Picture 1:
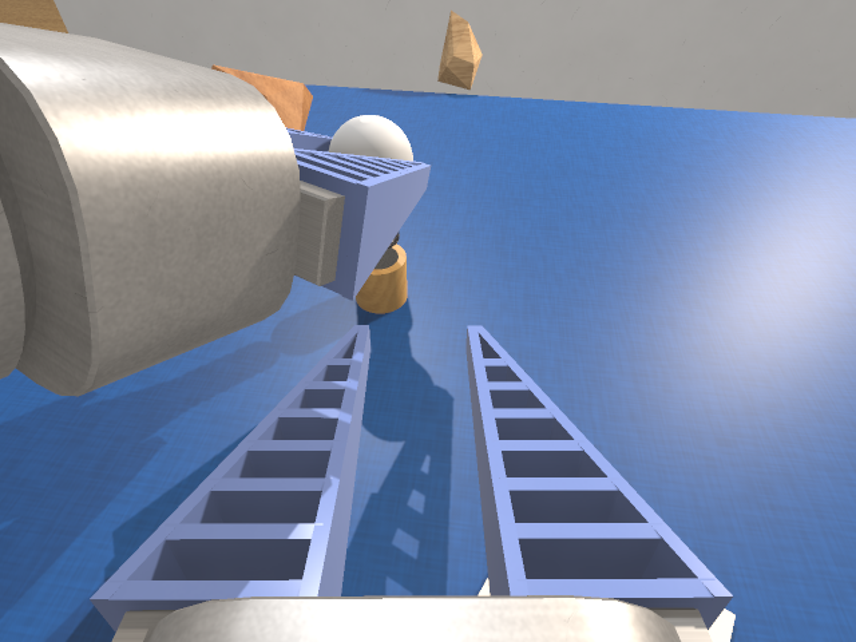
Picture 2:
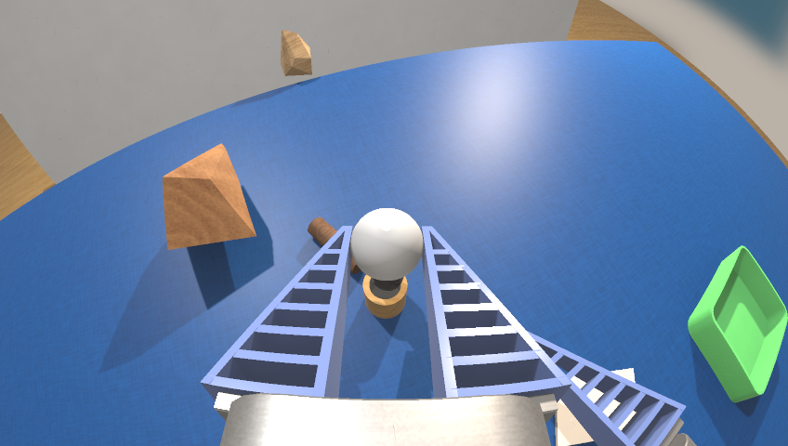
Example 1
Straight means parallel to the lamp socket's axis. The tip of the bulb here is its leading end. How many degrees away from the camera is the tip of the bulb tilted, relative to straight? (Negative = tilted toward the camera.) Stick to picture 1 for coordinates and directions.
2°
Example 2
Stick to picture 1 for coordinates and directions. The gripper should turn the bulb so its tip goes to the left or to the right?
So the tip goes to the left.
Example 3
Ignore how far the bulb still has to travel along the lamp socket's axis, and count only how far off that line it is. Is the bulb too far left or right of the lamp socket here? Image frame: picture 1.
right
